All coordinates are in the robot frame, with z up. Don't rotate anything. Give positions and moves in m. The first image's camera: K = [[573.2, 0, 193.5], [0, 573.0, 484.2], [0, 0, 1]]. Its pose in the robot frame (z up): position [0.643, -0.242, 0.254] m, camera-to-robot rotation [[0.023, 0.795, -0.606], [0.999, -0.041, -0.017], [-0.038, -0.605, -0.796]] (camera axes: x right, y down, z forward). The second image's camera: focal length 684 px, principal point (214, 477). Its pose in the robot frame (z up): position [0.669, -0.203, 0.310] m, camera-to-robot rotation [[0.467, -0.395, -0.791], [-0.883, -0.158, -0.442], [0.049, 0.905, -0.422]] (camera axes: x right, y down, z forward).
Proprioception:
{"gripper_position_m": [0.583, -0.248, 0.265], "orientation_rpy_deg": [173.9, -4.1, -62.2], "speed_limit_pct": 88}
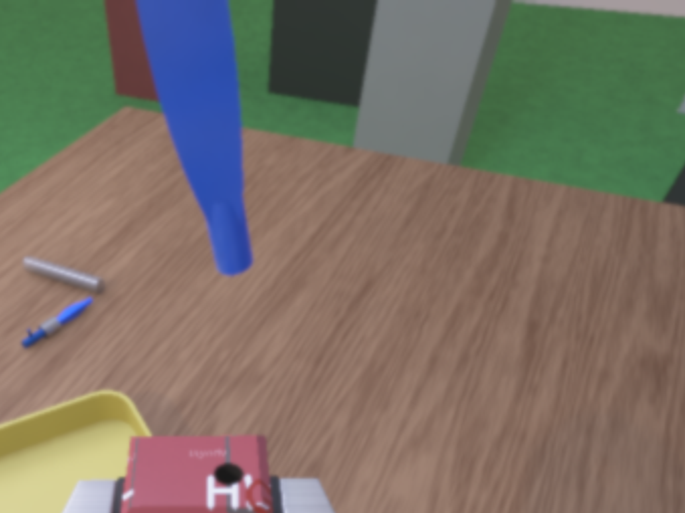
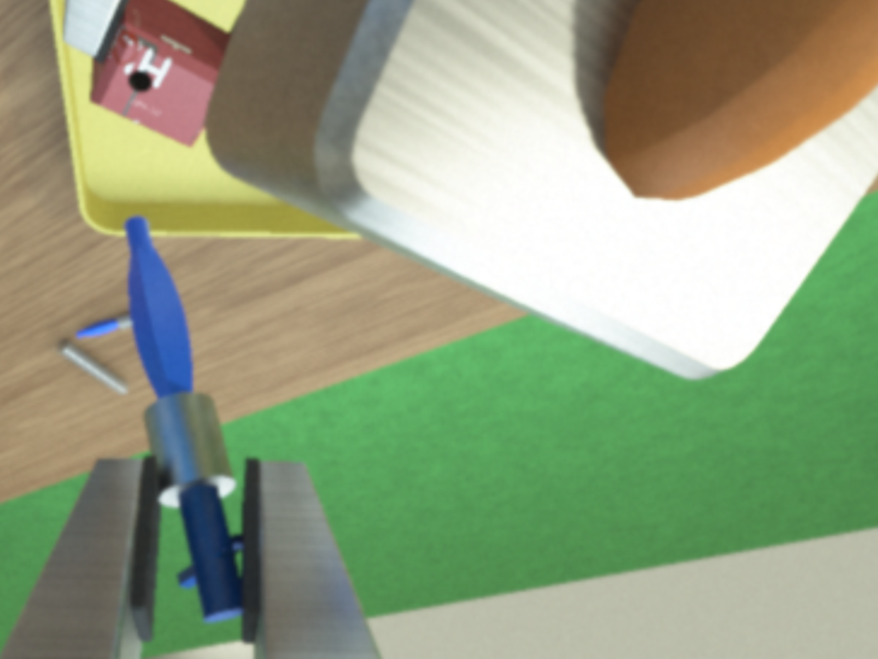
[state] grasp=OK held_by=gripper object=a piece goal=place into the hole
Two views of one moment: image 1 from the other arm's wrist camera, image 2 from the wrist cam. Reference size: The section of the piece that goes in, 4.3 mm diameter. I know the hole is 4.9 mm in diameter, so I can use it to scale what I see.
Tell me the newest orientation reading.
[173.9, -4.1, -62.2]

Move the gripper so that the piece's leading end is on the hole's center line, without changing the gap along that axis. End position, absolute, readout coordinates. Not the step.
[0.583, -0.248, 0.265]

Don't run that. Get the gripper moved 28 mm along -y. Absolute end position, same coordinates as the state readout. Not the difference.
[0.583, -0.276, 0.265]
